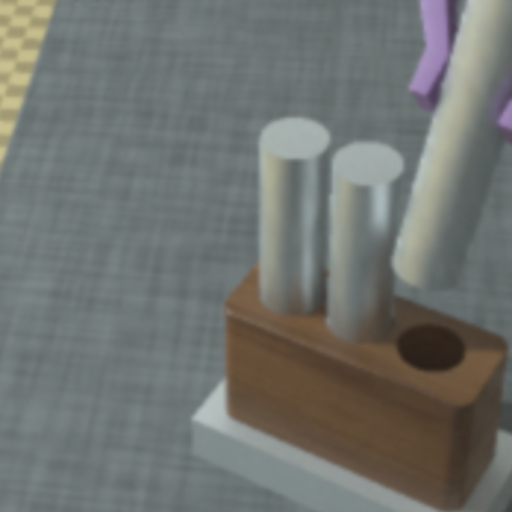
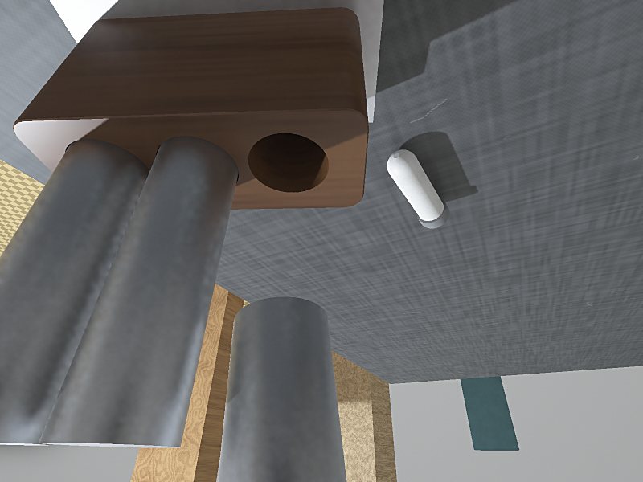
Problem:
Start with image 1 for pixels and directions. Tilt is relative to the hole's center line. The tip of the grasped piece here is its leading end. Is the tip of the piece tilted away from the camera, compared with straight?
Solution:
No
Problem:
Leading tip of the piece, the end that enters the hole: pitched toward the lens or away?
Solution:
Toward the lens
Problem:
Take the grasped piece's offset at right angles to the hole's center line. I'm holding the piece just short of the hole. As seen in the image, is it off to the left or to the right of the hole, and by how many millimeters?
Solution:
To the left, 4 mm
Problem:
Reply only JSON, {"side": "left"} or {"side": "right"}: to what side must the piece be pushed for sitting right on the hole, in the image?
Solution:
{"side": "right"}
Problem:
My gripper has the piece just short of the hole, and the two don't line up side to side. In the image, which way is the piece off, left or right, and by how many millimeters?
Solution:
Left, 4 mm
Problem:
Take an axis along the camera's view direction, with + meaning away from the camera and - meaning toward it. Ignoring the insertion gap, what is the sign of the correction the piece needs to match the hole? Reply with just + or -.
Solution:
+
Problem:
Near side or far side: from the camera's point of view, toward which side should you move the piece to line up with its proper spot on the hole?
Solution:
Far side
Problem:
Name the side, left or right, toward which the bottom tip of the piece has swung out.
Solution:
left
